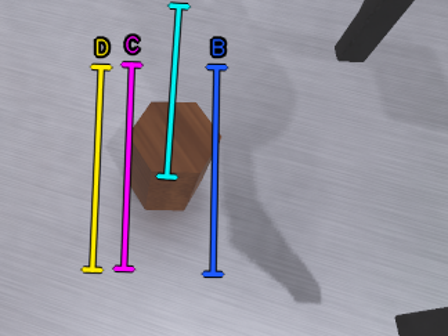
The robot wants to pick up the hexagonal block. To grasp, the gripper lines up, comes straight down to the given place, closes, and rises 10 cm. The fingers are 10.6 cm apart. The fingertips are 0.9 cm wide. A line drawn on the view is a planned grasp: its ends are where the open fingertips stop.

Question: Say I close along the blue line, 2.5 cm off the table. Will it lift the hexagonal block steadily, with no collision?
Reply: No.
